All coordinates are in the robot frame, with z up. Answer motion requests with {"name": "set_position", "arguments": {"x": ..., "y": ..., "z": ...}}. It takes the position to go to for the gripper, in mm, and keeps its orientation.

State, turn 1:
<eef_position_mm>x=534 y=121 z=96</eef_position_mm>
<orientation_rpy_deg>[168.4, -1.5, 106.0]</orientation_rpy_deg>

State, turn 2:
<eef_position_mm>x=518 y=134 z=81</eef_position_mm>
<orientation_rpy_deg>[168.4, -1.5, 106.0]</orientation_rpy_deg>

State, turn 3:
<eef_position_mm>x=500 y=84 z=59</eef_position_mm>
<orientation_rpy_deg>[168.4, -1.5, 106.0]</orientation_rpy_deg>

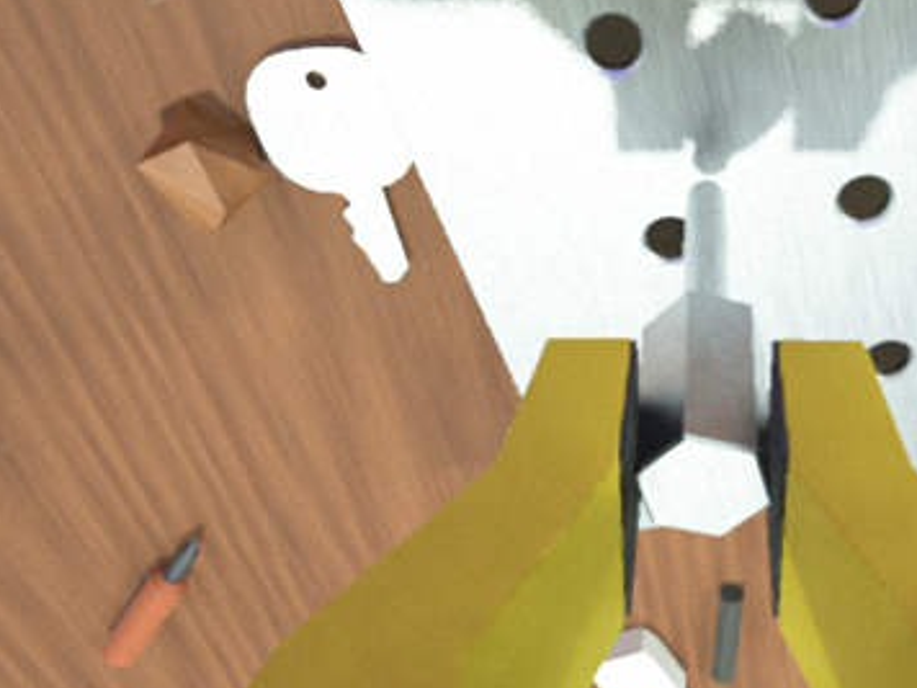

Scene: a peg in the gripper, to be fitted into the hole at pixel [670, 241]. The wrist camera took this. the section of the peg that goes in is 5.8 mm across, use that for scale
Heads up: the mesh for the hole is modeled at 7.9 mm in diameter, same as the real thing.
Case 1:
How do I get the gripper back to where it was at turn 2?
{"name": "set_position", "arguments": {"x": 518, "y": 134, "z": 81}}

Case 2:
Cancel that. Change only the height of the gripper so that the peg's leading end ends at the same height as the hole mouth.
{"name": "set_position", "arguments": {"x": 500, "y": 84, "z": 51}}

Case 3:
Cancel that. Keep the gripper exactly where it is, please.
{"name": "set_position", "arguments": {"x": 500, "y": 84, "z": 59}}
